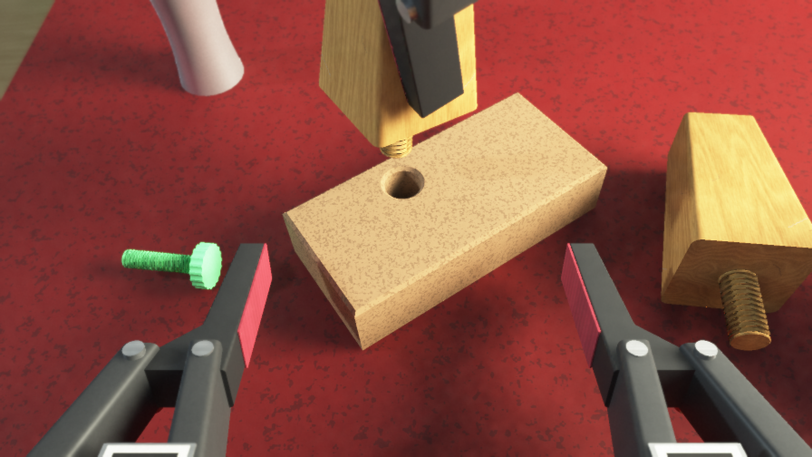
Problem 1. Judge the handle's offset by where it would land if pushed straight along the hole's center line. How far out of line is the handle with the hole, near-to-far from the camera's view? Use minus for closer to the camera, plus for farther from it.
+4 mm
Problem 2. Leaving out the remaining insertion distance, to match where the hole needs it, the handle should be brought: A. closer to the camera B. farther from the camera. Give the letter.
A
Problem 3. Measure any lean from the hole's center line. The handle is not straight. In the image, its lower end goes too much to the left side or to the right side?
left
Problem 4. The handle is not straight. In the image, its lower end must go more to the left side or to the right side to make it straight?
right
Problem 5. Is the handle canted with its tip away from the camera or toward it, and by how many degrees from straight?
Tip toward the camera, 4°
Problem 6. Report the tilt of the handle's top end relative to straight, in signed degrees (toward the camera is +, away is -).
-4°
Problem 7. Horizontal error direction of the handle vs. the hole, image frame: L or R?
L
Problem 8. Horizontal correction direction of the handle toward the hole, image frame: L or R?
R
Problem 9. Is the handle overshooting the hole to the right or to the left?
left
